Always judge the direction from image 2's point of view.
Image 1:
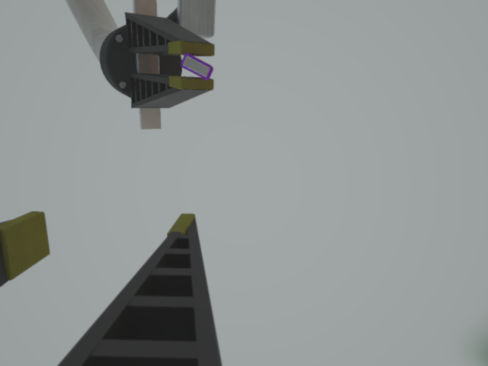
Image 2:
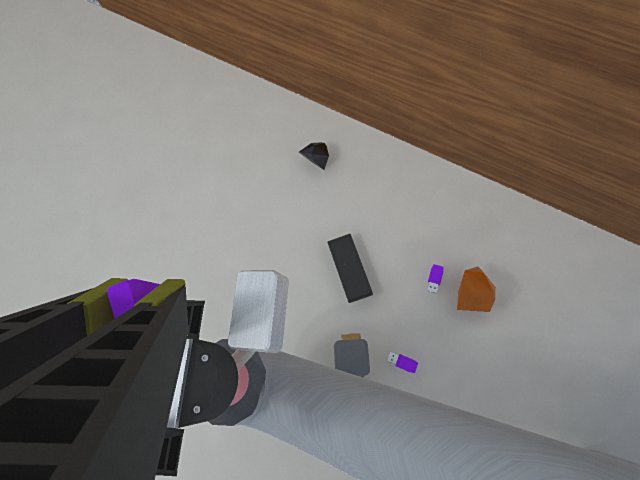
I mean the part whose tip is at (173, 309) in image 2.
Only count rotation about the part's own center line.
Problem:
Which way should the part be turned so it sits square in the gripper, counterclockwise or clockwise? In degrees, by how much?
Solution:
clockwise, 23 deg
